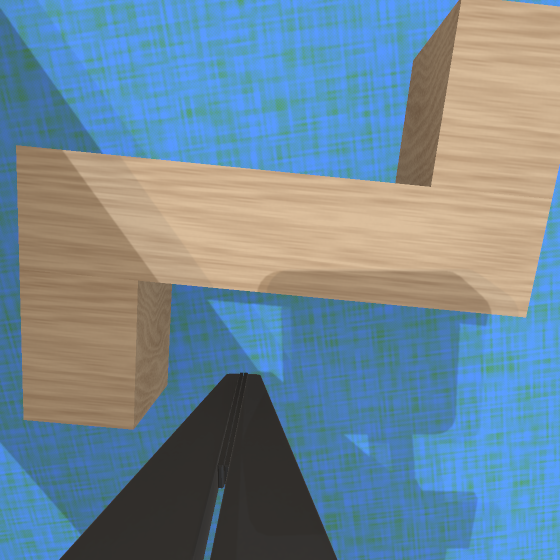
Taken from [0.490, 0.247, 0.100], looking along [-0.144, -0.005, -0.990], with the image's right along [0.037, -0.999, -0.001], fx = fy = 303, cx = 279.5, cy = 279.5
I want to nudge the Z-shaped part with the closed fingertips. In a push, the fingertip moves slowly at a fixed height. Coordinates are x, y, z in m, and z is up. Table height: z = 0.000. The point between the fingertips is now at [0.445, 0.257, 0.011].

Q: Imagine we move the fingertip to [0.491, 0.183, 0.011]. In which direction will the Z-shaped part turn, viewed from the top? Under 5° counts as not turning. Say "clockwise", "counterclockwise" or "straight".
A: counterclockwise

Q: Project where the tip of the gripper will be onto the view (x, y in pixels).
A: [501, 237]

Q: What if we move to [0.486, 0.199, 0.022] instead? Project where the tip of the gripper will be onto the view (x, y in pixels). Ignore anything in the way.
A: [467, 257]

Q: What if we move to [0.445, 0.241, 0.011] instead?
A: [293, 382]
